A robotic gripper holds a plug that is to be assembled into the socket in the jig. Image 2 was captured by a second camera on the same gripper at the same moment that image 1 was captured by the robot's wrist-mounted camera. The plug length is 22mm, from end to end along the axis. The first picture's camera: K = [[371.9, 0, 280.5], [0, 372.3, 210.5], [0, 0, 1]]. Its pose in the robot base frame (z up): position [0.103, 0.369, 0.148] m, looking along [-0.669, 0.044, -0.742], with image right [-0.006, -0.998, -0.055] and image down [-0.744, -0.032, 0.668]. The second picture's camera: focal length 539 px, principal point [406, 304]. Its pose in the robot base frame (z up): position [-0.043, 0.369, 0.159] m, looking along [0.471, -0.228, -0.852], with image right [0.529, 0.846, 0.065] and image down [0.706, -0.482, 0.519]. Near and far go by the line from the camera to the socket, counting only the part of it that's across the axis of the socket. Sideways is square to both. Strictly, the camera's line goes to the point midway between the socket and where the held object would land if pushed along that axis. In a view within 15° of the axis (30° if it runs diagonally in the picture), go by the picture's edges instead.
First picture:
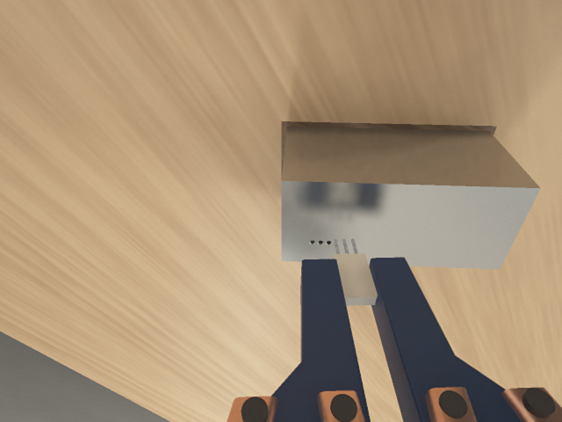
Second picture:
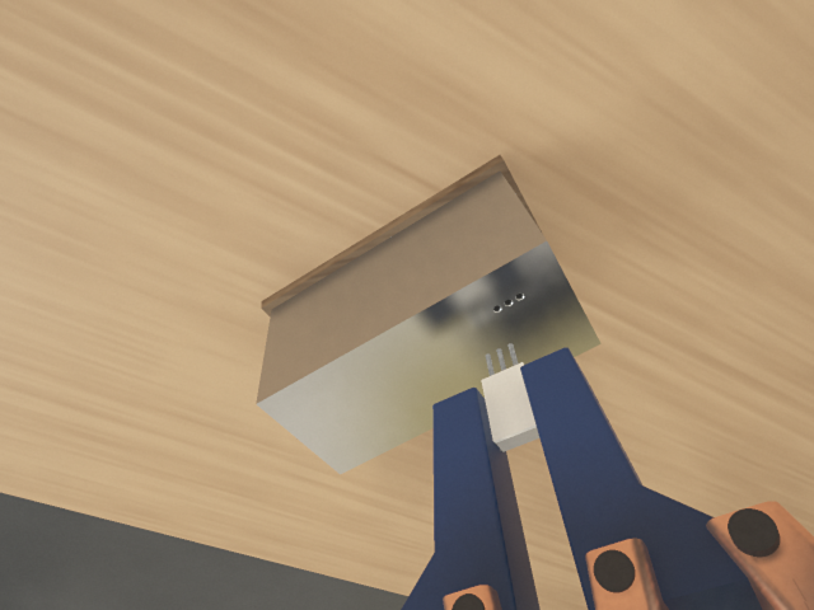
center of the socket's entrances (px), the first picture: [320, 242]
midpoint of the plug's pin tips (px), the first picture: [344, 240]
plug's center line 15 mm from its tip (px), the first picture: [353, 279]
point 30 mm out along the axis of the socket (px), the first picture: [324, 324]
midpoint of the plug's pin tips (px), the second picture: [499, 350]
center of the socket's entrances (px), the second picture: [508, 302]
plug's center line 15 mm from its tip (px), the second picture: [513, 406]
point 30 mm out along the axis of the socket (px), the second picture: [559, 413]
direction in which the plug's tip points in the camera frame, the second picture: [-0.03, -0.61, 0.79]
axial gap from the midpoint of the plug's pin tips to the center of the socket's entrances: 5 mm
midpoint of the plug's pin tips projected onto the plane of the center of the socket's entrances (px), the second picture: [493, 335]
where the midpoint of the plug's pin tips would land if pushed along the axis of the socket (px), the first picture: [342, 229]
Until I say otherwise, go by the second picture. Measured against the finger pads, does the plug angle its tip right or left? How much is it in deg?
0 degrees
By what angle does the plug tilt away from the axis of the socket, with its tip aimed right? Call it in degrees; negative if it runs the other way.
5
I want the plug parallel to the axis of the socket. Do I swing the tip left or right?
left
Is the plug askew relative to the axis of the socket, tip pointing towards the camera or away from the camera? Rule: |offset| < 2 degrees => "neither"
neither
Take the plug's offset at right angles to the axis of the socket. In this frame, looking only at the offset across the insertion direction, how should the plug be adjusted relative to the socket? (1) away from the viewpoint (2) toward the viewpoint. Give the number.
2
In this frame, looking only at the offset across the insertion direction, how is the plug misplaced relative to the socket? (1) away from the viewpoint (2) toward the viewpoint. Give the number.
1
